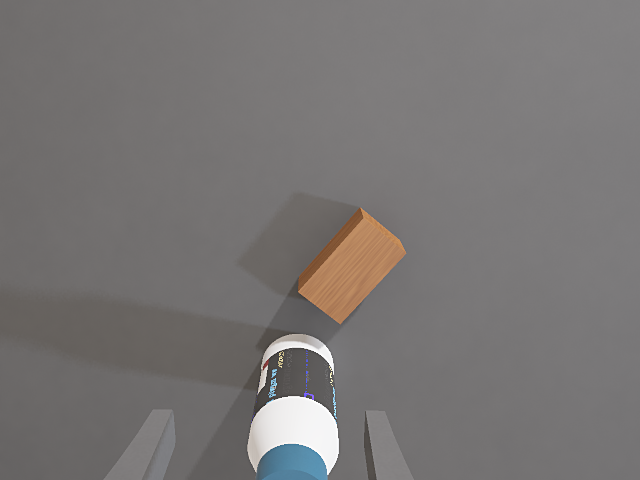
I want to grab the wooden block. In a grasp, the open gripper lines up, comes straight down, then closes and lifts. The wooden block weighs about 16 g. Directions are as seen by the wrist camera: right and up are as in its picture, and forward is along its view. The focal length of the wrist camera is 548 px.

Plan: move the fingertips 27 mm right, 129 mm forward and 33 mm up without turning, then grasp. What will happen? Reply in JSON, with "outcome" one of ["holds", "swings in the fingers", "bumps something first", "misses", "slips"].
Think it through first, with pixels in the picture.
Open fingertips: (301, 267) and (398, 267)
Their height above the table: 13 mm
Way in: clear.
The fingers overlap it by 7 mm from their tips.
Width at the pads: 42 mm
Once gripped, the pads press on it about 10° from head-on.
Weight: about 16 g
Center of mass: (350, 265), 0 mm horizontally from the middle of where it's gripped
The pads can hold that.
Answer: {"outcome": "holds"}
